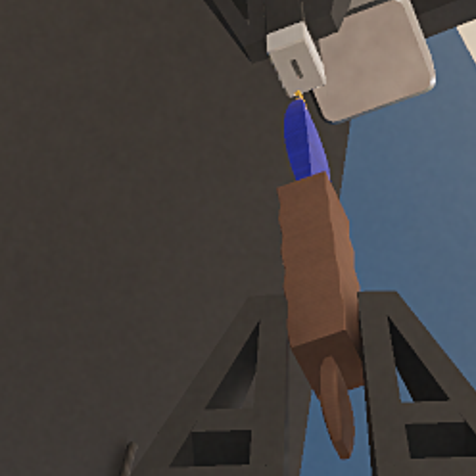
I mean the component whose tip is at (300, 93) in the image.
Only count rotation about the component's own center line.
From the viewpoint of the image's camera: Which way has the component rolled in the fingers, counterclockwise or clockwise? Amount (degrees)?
Counterclockwise, 19 degrees
